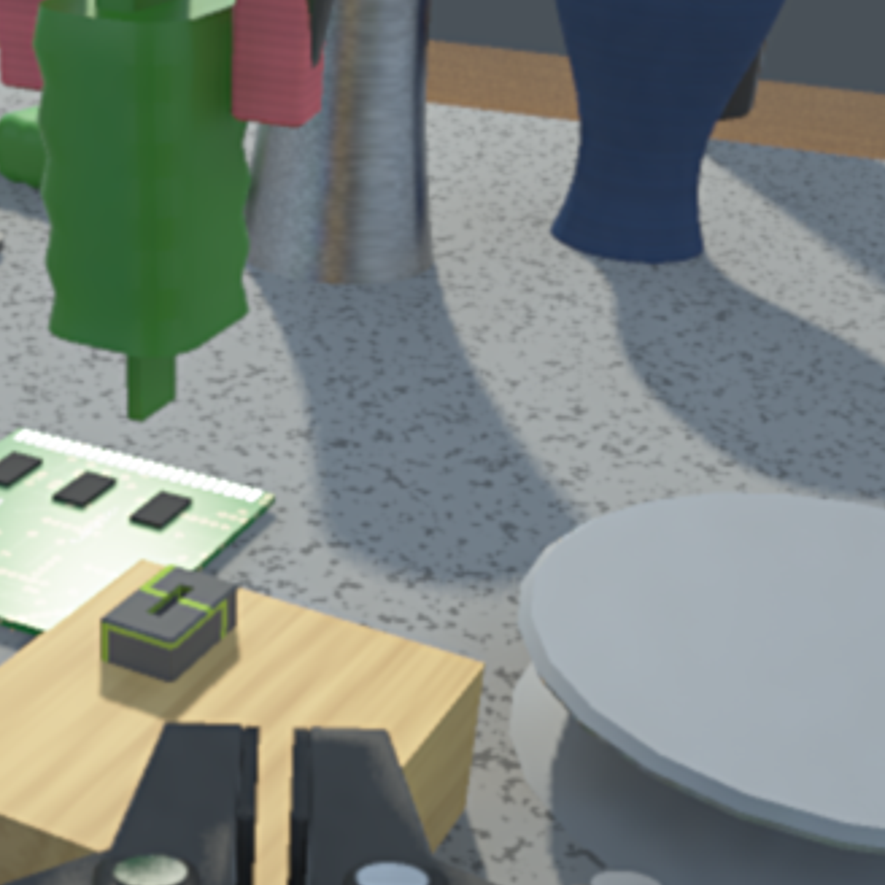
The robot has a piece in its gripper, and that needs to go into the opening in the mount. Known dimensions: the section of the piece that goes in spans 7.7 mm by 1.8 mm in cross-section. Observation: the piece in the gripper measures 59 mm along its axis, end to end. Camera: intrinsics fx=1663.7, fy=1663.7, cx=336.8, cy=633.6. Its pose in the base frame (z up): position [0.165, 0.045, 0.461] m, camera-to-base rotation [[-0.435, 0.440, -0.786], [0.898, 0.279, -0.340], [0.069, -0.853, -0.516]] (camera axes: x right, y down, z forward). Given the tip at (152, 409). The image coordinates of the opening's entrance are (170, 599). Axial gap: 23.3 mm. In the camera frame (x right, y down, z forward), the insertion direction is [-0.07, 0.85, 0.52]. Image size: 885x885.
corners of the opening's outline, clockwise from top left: (145, 612), (180, 583), (195, 587), (160, 616)
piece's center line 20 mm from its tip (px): (148, 230)
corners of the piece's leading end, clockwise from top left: (126, 420), (162, 395), (176, 398), (141, 423)
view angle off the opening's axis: 60 degrees
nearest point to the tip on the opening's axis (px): (174, 415)
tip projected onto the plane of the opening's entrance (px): (149, 593)
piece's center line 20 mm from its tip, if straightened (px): (154, 231)

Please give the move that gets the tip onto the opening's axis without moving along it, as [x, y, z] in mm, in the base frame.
[0.1, 2.9, 0.0]

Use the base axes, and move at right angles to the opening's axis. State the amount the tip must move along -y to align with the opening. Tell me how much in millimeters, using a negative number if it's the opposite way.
-3

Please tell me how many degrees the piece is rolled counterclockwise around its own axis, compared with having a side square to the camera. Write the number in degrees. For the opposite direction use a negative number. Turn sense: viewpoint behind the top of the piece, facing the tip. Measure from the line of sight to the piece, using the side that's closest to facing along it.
-31

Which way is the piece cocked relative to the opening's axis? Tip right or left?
right

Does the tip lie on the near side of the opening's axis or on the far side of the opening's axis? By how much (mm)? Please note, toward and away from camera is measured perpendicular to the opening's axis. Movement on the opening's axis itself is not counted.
far side, 1 mm

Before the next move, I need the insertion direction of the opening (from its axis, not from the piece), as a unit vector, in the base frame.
[0.00, 0.00, -1.00]

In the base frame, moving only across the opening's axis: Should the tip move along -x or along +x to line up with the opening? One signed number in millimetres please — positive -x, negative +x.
0

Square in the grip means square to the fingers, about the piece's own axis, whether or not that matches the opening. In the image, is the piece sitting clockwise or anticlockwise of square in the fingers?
clockwise

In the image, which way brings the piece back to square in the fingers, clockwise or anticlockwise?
anticlockwise
